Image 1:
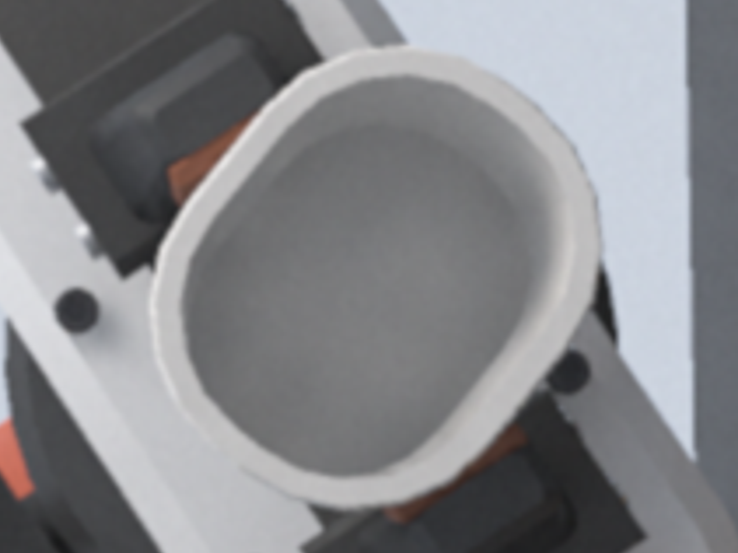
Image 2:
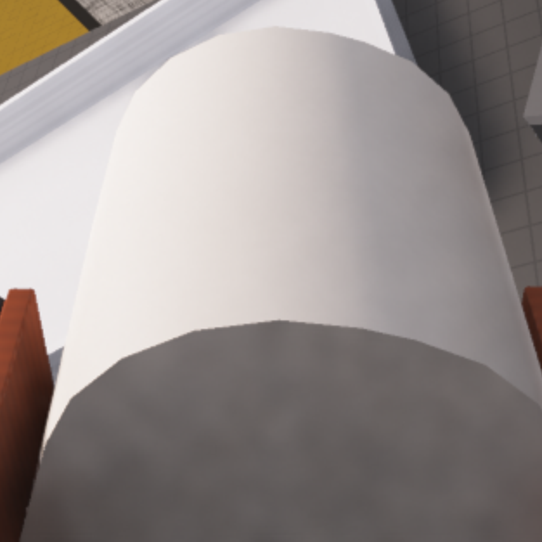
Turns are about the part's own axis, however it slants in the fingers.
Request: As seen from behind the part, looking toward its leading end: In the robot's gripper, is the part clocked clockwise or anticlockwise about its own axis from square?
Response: Clockwise
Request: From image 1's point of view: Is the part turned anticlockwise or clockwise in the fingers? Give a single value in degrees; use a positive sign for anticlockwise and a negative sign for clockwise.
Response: +17
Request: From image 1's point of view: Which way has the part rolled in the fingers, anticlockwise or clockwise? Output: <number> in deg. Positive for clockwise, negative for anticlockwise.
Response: -17
